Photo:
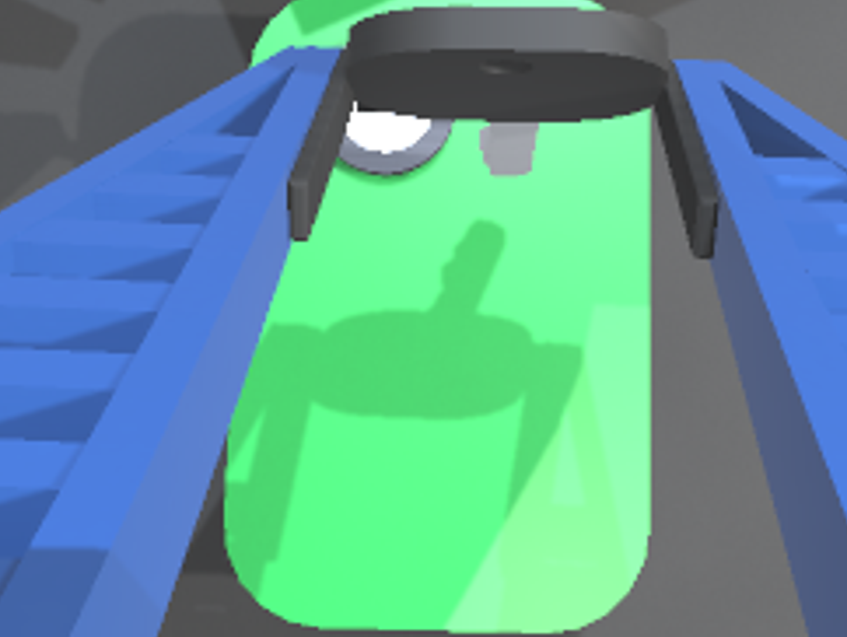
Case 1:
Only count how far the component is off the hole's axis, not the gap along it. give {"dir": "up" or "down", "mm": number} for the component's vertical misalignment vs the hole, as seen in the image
{"dir": "down", "mm": 9.5}
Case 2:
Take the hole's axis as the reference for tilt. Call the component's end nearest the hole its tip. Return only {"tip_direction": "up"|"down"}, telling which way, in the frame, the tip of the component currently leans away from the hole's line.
{"tip_direction": "down"}
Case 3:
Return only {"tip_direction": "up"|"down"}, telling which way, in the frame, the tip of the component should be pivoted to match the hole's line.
{"tip_direction": "up"}
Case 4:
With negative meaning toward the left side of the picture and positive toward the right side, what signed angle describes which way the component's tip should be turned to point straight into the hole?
-3°
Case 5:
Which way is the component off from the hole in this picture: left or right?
right
